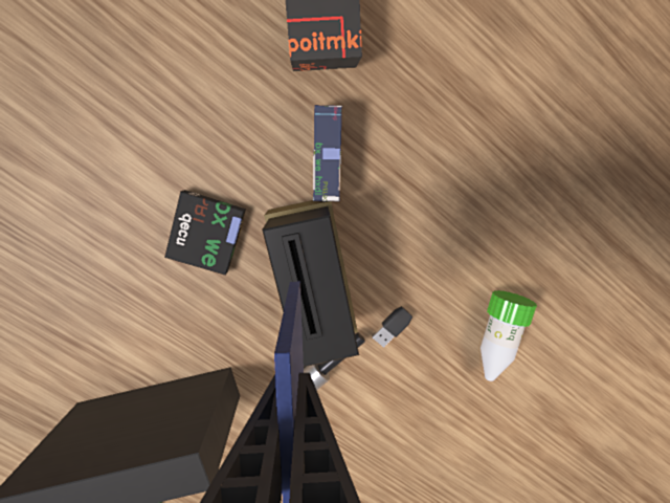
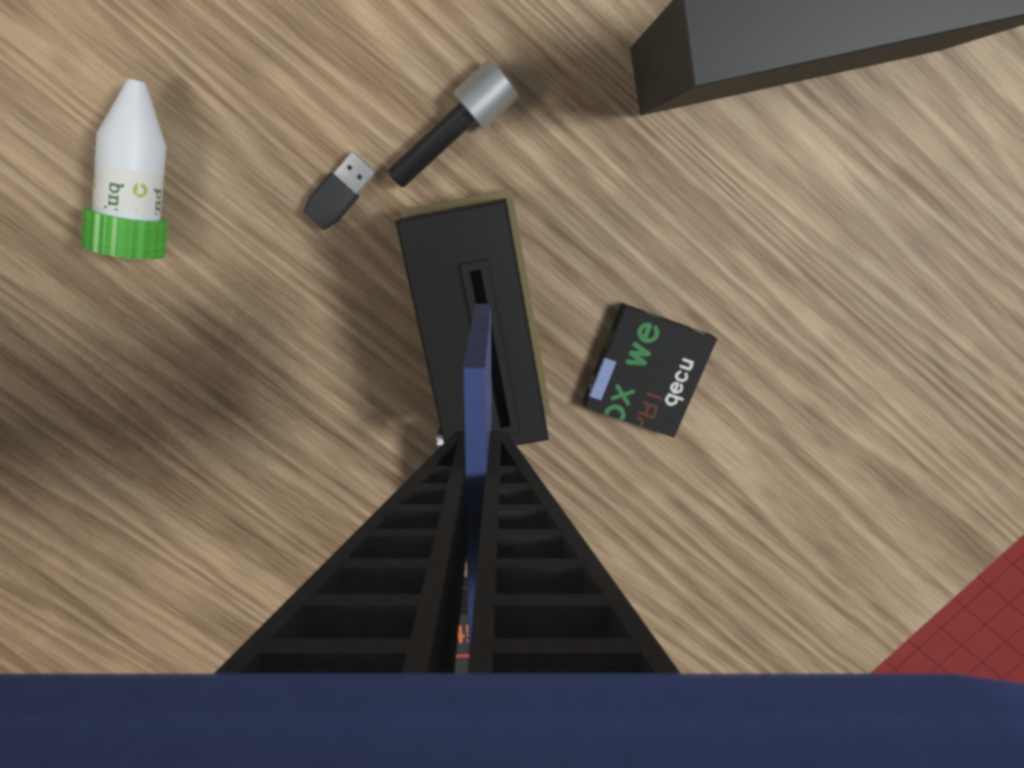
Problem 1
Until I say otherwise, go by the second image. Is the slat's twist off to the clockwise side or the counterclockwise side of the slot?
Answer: clockwise
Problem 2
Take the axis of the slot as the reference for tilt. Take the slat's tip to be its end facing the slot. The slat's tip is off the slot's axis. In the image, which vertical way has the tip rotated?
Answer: Up
